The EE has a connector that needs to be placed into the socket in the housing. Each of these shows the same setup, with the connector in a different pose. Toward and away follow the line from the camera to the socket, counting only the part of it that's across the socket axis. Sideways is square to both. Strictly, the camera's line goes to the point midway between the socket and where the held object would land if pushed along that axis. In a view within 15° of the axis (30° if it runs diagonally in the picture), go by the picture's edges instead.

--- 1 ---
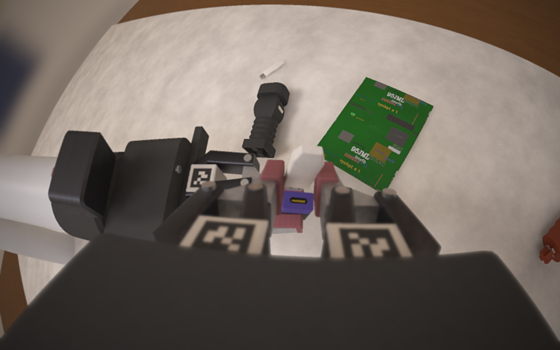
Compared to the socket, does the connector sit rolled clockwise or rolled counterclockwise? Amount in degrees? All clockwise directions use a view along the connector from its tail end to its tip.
0 degrees
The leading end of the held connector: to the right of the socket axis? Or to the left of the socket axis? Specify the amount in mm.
4.5 mm left
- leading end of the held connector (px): (294,188)
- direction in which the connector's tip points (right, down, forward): [-0.10, 0.37, 0.92]
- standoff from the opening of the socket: 10.3 mm

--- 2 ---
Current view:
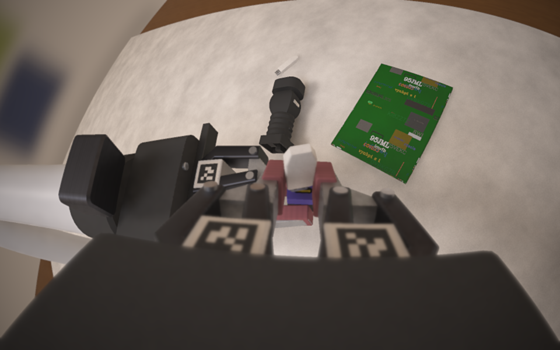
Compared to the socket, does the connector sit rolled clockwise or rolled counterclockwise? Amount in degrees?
13 degrees counterclockwise
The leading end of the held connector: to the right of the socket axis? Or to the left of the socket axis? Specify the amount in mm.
1.9 mm left
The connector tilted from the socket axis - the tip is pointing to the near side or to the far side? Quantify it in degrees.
0 degrees
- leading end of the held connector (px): (299,188)
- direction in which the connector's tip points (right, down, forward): [0.06, 0.38, 0.92]
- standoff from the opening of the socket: 2.3 mm

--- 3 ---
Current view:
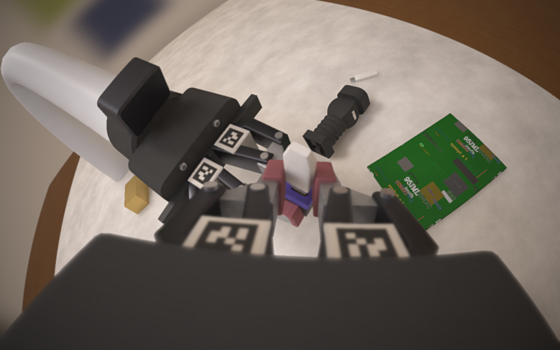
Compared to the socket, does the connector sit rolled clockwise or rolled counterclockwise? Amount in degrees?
0 degrees
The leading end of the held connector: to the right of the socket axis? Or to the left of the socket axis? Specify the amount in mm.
0.2 mm left
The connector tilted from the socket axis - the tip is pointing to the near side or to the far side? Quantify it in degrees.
0 degrees
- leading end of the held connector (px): (299,188)
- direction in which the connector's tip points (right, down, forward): [0.06, 0.38, 0.92]
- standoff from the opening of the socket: 2.6 mm

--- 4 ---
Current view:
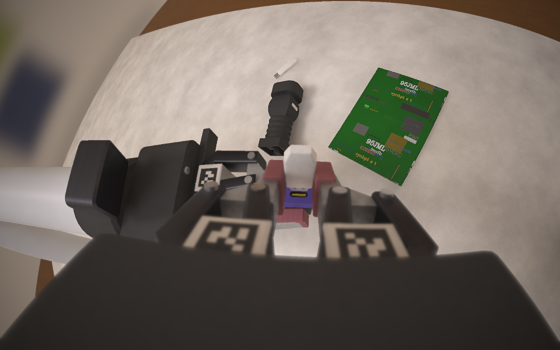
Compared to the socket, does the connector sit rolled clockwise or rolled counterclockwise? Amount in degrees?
0 degrees
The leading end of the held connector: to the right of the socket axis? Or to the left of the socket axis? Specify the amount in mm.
0.0 mm
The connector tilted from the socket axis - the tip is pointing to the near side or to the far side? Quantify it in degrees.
0 degrees
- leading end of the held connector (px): (299,188)
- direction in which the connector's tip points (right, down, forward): [0.06, 0.38, 0.92]
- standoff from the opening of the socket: 8.9 mm

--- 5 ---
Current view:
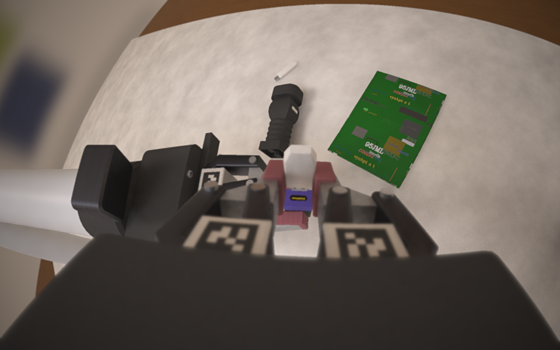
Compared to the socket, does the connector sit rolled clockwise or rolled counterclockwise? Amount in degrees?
0 degrees
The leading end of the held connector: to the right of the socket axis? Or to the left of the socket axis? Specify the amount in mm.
0.0 mm
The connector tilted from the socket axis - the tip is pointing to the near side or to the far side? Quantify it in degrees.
0 degrees
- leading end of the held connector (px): (299,188)
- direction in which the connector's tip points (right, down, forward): [0.06, 0.38, 0.92]
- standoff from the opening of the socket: 14.2 mm

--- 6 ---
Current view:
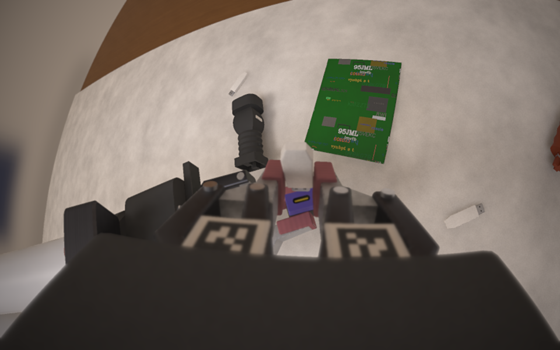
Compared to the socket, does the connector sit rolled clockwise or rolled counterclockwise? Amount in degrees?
18 degrees clockwise
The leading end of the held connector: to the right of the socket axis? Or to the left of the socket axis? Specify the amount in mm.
0.5 mm left
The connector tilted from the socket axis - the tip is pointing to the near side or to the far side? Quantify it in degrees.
1 degree to the near side
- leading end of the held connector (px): (300,188)
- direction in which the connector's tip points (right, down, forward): [0.12, 0.41, 0.90]
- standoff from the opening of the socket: 10.5 mm

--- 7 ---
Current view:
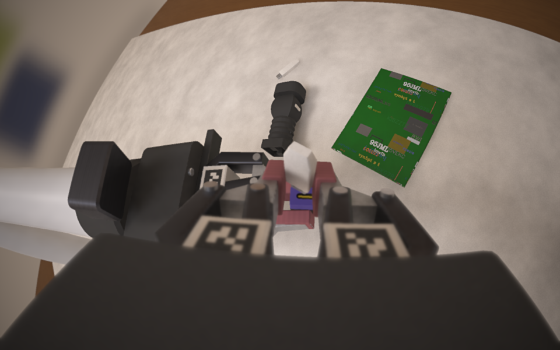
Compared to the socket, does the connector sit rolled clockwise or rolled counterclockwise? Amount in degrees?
29 degrees clockwise
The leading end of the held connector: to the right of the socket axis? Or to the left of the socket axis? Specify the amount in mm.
3.2 mm left
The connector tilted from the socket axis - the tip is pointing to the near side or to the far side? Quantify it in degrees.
0 degrees
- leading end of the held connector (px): (299,188)
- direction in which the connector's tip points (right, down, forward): [0.06, 0.38, 0.92]
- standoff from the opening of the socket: 8.8 mm

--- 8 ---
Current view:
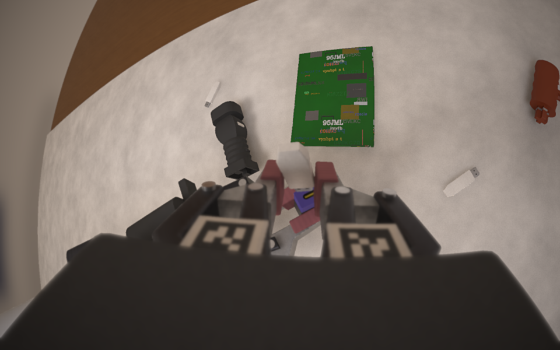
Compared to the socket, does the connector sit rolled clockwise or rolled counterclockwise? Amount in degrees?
26 degrees clockwise
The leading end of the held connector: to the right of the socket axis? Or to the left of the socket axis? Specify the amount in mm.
3.5 mm left
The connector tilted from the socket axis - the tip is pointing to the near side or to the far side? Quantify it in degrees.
0 degrees
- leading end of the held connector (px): (304,188)
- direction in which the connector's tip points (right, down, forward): [0.21, 0.41, 0.89]
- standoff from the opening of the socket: 8.5 mm
